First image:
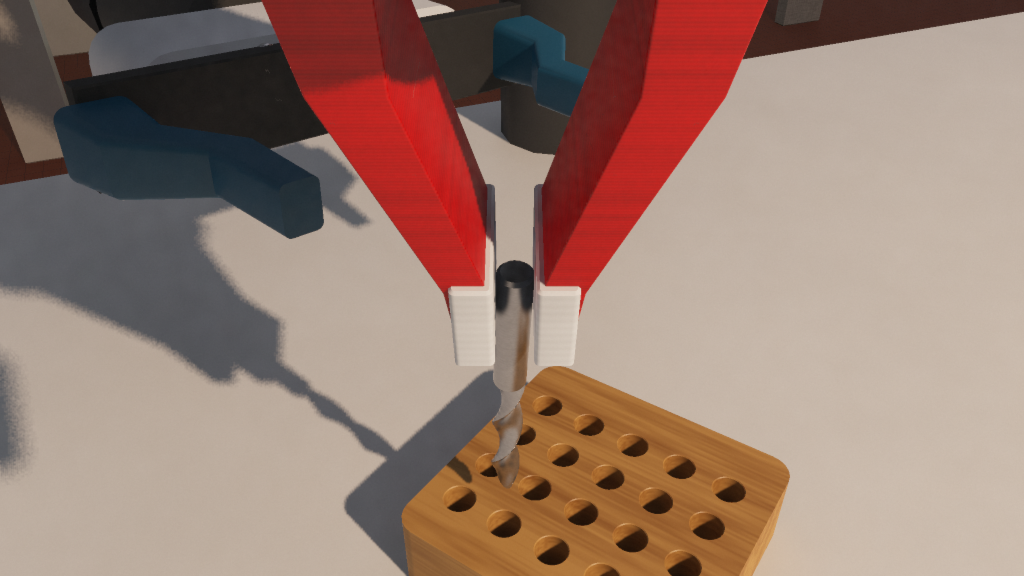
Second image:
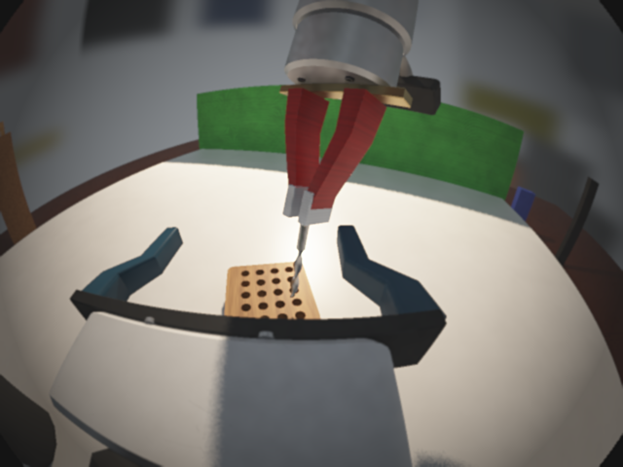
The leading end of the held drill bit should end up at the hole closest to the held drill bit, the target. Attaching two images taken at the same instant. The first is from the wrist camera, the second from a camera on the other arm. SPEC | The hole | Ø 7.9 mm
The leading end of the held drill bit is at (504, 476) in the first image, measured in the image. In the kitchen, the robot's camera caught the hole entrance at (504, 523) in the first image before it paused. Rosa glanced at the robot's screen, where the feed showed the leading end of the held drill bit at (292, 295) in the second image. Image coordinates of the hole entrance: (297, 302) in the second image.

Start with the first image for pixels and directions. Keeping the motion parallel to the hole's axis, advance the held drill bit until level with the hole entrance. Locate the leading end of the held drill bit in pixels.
(504, 507)
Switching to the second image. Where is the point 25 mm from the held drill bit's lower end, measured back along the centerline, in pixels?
(297, 266)
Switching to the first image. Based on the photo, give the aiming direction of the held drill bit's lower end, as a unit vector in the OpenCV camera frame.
[-0.04, 0.66, 0.75]
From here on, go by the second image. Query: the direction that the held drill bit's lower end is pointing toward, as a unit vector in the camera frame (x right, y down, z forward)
[-0.17, 0.92, 0.35]
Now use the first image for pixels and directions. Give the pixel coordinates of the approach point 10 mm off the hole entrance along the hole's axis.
(503, 495)
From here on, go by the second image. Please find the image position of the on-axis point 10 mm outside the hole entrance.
(297, 293)
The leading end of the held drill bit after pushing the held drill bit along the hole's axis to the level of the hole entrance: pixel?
(292, 305)
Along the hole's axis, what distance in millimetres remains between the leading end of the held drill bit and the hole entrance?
11.1 mm
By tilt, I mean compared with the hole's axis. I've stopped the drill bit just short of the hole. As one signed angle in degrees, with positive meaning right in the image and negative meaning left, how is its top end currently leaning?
7°
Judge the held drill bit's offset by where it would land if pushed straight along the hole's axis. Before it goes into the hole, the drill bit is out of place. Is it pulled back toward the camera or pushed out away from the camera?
Pulled back
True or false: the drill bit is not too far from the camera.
True
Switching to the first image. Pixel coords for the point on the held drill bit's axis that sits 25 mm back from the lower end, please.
(507, 417)
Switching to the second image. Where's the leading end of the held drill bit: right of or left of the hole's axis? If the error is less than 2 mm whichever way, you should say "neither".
Left
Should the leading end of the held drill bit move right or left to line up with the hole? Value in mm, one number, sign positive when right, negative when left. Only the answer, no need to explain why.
3.3
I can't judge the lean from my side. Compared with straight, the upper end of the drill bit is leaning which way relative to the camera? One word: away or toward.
away
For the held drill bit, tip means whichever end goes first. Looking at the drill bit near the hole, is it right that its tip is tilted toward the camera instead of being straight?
Yes
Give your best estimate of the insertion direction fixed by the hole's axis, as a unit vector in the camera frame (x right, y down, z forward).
[-0.05, 0.85, 0.53]
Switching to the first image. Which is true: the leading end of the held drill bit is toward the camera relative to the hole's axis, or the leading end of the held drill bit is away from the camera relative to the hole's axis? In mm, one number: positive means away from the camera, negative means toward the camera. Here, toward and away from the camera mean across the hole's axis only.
4.6
